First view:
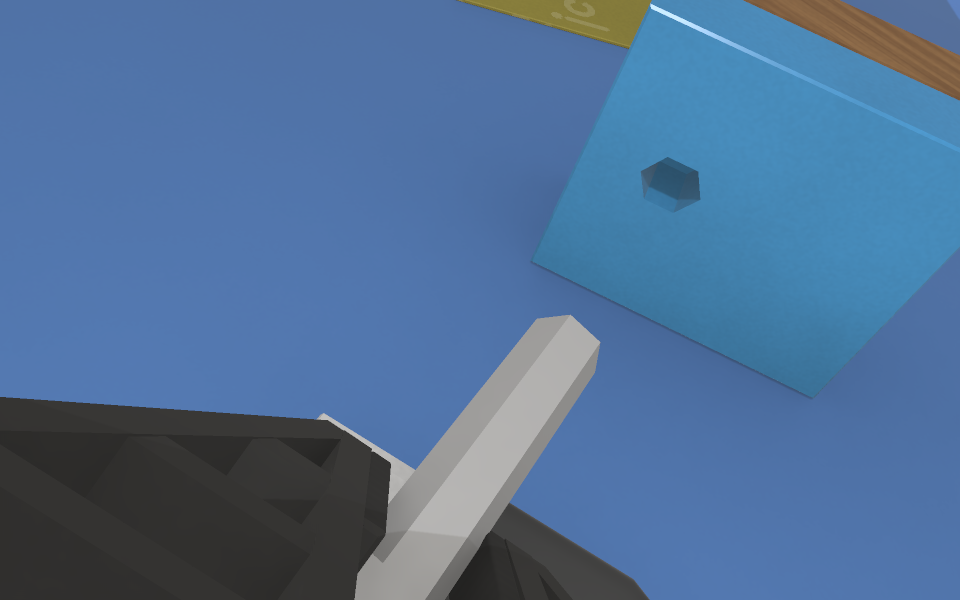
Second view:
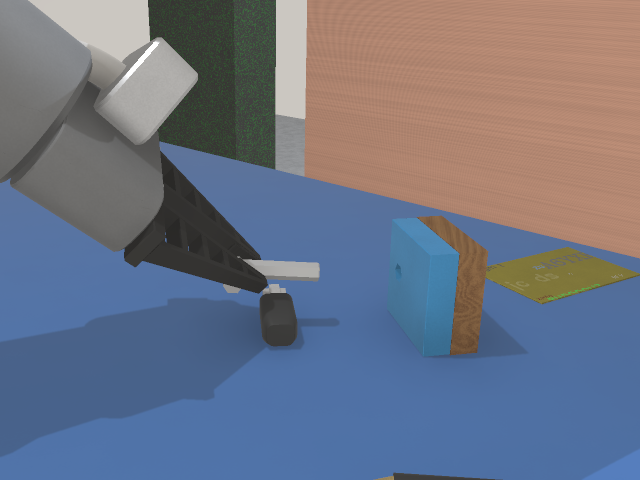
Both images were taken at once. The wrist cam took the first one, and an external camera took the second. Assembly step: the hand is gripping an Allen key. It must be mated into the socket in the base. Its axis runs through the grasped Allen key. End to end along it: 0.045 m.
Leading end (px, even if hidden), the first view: (567, 342)
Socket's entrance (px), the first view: (670, 185)
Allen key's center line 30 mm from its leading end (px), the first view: (434, 525)
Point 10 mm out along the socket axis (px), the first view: (655, 224)
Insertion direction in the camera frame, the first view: [0.35, -0.63, 0.69]
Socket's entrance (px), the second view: (398, 272)
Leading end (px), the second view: (319, 272)
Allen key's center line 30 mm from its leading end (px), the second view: (256, 269)
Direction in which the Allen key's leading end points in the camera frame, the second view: [0.99, 0.05, 0.09]
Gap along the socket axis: 38.8 mm
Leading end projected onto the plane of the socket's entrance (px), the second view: (395, 267)
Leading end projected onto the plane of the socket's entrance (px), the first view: (642, 165)
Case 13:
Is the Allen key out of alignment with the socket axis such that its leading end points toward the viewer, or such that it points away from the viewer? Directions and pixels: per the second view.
Toward
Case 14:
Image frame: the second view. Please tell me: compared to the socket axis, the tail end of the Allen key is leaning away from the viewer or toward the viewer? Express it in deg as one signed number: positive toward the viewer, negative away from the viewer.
-7
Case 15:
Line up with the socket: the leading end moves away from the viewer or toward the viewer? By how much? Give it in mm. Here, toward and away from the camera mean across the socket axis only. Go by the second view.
Toward, 4.1 mm
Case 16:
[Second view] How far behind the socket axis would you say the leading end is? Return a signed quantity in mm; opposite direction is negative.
4.1
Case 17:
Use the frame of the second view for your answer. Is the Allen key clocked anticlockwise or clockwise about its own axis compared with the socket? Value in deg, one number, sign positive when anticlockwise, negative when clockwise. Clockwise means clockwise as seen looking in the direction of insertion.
-14
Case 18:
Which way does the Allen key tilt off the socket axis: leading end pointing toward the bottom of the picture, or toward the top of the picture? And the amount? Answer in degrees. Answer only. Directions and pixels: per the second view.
Down, 6°
